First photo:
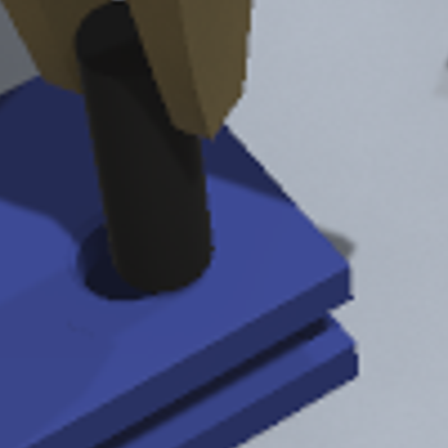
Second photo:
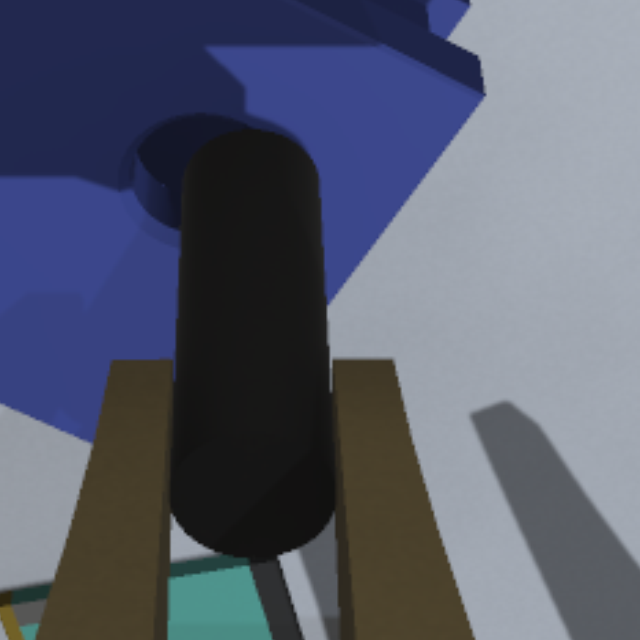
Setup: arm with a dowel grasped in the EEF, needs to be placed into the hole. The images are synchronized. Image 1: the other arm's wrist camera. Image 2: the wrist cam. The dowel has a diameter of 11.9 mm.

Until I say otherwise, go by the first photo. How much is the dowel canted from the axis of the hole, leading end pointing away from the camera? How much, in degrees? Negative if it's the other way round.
1
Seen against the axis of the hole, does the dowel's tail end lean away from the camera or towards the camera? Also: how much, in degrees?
Towards, 1°
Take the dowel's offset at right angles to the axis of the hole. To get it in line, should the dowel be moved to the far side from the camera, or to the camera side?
To the far side from the camera, 2.0 mm.
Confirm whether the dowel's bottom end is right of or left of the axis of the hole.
Right
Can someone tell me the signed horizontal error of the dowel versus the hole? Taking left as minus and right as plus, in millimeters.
+3.9 mm
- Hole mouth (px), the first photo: (128, 251)
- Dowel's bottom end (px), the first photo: (162, 251)
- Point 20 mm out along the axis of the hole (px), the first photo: (107, 135)
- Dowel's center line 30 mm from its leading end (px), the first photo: (135, 73)
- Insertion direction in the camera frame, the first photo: [0.08, 0.75, 0.65]
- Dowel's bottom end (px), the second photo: (251, 185)
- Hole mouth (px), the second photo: (201, 183)
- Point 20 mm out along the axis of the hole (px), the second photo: (193, 338)
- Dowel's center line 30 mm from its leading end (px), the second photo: (252, 439)
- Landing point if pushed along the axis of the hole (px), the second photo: (251, 176)
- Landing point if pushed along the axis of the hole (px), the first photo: (164, 258)
